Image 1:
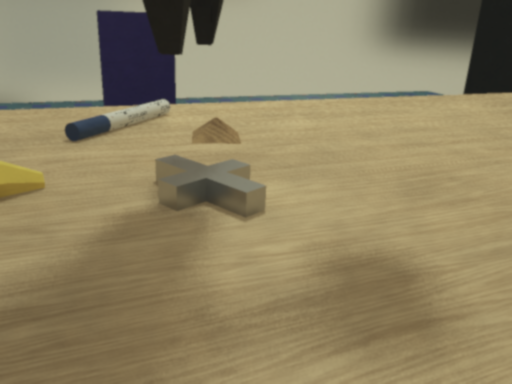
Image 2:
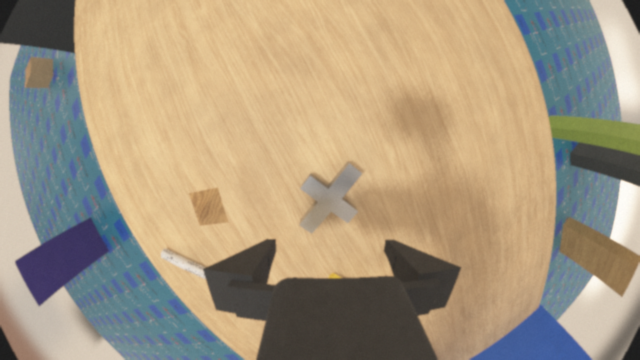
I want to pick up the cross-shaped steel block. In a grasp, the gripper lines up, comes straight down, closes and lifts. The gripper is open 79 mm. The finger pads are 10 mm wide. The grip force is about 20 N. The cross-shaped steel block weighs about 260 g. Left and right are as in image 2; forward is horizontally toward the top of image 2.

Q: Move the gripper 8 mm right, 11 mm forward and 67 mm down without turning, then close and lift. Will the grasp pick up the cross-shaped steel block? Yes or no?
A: No

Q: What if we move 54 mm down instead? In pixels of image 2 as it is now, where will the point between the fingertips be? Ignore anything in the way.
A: (328, 217)

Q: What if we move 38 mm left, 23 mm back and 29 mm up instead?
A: (274, 296)

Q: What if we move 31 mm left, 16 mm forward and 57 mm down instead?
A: (295, 200)

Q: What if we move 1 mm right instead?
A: (332, 246)
